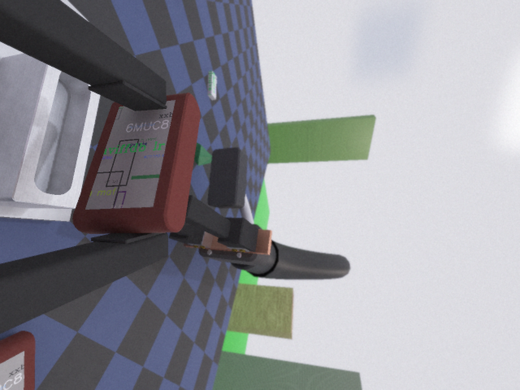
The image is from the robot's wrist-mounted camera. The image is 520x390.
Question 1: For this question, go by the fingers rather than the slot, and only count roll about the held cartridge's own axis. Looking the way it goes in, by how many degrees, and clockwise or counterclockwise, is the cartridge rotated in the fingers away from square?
It's rotated 23° clockwise away from square.
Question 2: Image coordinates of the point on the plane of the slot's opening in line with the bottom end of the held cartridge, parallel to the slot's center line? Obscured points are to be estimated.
[53, 165]
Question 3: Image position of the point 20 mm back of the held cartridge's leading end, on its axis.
[150, 159]
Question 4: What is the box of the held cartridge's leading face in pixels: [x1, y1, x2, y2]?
[73, 104, 131, 231]
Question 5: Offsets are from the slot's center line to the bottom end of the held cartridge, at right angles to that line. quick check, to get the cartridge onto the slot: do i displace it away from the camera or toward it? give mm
away from the camera, 10 mm
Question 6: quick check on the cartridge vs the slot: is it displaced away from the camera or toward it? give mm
toward the camera, 10 mm
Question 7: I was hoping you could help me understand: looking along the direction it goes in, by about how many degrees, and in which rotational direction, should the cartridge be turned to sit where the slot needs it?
10° counterclockwise
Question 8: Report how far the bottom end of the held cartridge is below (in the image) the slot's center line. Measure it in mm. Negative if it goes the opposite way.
15
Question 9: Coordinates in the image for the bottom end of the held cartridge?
[107, 162]
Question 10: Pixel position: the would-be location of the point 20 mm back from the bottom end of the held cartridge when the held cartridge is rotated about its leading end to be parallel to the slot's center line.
[147, 160]
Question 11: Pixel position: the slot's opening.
[65, 131]
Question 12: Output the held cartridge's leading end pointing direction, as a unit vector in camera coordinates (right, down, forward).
[-0.99, 0.04, 0.15]
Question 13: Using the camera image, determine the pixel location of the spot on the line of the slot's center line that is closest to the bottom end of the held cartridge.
[117, 126]
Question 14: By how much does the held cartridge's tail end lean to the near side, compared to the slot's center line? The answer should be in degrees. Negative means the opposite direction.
-4
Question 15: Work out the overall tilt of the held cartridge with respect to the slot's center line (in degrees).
4
